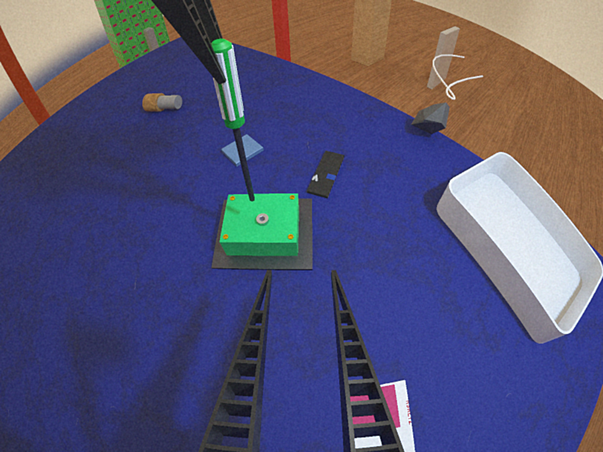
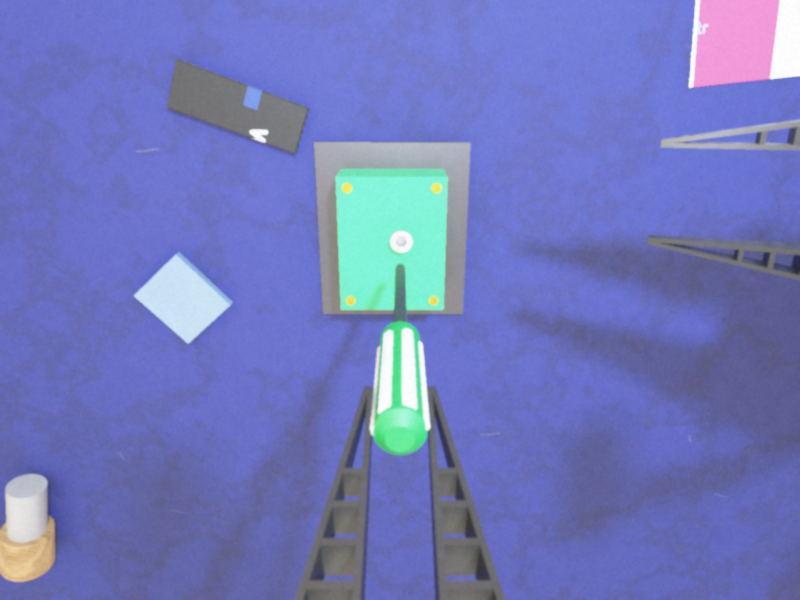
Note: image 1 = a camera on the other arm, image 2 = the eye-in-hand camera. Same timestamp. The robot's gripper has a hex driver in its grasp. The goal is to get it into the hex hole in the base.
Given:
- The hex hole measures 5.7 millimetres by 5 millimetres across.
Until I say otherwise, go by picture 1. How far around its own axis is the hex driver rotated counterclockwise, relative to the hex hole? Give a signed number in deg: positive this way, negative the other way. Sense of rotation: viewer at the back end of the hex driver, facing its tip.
0

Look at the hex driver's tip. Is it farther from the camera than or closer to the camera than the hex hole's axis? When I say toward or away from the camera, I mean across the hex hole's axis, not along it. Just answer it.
farther

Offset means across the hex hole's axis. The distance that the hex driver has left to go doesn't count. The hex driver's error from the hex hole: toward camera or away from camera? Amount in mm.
Away from camera, 2.0 mm.

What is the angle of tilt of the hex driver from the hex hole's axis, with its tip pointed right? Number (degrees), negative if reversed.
-1

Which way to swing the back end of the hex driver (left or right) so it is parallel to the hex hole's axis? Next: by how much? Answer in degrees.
1 deg left
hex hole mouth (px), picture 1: [262, 218]
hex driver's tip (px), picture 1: [252, 199]
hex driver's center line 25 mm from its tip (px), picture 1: [247, 180]
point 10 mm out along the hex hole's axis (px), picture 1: [260, 212]
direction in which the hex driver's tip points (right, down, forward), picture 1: [0.01, 0.53, 0.85]
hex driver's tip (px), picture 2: [400, 267]
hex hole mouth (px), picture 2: [401, 241]
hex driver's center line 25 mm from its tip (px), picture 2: [400, 284]
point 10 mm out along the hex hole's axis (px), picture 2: [401, 247]
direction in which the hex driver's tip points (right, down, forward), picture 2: [0.00, -0.34, 0.94]
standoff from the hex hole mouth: 28.7 mm
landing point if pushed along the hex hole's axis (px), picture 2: [400, 250]
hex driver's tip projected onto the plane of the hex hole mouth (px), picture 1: [257, 217]

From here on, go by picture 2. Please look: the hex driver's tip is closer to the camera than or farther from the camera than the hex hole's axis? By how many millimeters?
4.7 mm farther
